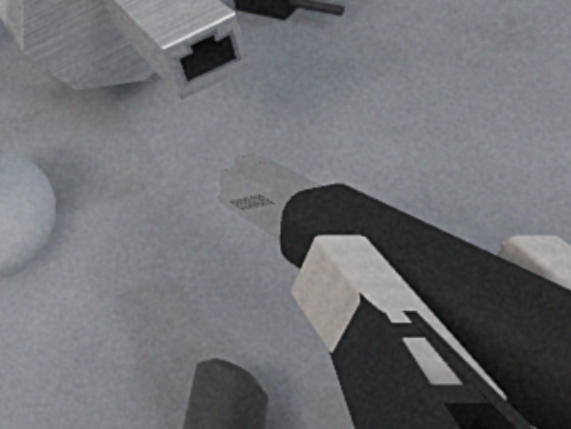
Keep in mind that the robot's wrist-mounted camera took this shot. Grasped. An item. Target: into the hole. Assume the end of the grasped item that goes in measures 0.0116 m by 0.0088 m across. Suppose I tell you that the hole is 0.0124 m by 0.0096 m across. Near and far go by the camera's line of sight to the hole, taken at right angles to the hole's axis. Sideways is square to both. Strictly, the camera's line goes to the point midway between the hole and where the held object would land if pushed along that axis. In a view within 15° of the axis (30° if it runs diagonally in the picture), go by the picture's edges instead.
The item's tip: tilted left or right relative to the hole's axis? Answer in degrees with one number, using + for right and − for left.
-18
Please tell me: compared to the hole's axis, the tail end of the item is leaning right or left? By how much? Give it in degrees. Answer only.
right, 18°
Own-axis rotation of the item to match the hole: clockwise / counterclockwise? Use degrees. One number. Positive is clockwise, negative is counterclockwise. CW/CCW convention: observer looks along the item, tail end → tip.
-29
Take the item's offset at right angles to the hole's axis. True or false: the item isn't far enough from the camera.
False
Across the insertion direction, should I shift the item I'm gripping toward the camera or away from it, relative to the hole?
I should shift it toward the camera.
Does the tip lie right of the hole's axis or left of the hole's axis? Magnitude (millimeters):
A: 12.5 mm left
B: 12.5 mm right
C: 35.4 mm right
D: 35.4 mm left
A
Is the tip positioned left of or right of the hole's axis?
left
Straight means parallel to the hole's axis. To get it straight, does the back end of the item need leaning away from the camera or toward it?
Away from the camera
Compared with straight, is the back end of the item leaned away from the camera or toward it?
Toward the camera
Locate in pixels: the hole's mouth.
x=208, y=58
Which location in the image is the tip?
x=243, y=180
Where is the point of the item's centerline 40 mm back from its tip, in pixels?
x=500, y=326
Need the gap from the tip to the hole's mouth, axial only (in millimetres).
26.4 mm
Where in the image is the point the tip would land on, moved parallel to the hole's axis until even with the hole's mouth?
x=173, y=101
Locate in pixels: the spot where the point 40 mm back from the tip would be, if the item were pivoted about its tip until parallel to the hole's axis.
x=437, y=402
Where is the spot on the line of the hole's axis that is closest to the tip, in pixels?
x=288, y=131
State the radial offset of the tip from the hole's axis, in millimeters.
13.1 mm
